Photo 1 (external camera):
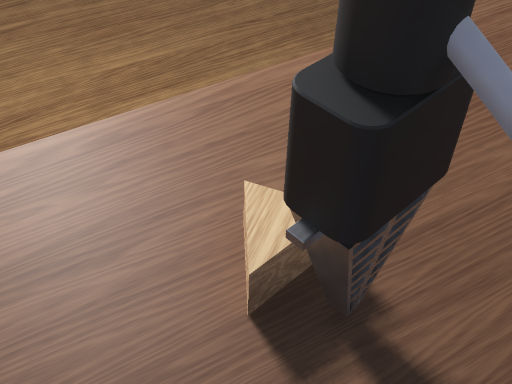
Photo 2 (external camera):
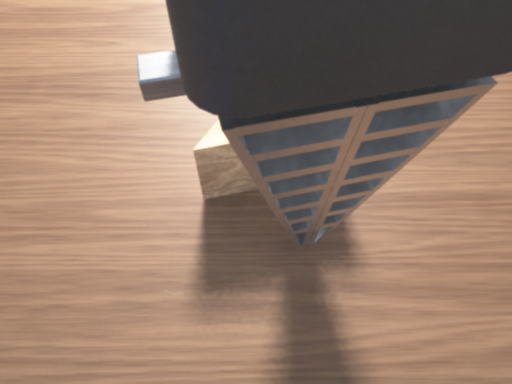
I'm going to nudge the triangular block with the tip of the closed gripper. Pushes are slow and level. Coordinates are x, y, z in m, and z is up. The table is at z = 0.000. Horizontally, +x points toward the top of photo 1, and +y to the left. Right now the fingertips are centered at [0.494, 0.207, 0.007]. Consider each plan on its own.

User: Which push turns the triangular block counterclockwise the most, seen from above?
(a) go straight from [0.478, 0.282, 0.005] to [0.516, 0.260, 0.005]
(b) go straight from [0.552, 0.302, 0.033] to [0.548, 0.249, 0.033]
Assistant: (a)

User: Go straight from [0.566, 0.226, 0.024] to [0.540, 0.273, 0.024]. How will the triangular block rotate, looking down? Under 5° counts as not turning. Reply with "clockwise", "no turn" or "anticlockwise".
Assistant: anticlockwise

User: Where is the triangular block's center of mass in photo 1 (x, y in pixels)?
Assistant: [276, 240]
